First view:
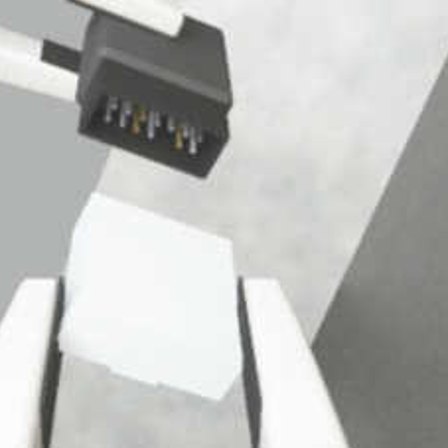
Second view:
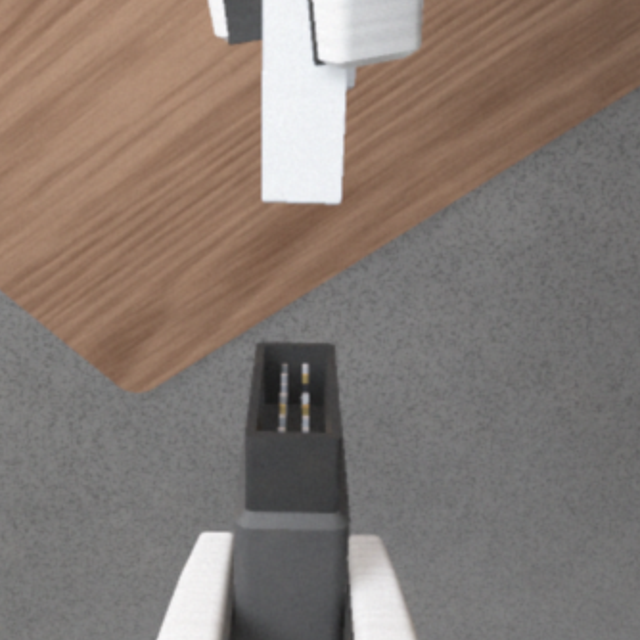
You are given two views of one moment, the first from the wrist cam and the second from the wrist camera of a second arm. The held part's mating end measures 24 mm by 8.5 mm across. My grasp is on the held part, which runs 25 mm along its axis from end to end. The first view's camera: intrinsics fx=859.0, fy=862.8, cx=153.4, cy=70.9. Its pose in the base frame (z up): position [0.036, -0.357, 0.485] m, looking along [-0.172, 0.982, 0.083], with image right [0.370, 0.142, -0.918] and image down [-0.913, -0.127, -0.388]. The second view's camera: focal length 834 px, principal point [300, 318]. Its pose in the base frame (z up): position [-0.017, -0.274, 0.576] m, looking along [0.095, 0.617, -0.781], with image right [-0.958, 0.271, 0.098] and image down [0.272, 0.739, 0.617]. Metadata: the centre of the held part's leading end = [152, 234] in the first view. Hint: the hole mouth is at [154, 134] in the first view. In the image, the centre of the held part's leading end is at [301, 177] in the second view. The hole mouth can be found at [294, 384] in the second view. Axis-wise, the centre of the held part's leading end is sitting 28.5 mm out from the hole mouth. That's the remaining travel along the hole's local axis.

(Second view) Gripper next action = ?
It's lined up and straight, so push it straight in.
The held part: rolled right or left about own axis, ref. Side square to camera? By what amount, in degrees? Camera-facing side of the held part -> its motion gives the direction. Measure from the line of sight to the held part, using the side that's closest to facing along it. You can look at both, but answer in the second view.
right, 0.2°
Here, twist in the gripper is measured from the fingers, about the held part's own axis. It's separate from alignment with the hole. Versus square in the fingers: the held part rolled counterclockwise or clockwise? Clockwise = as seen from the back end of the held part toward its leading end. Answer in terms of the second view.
clockwise
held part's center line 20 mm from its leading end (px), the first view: [150, 328]
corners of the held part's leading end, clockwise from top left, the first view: [93, 190], [230, 239], [207, 275], [73, 229]
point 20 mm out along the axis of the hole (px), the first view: [153, 200]
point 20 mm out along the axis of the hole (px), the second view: [297, 243]
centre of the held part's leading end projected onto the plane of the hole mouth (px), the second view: [296, 384]
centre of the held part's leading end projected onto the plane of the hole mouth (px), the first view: [153, 135]
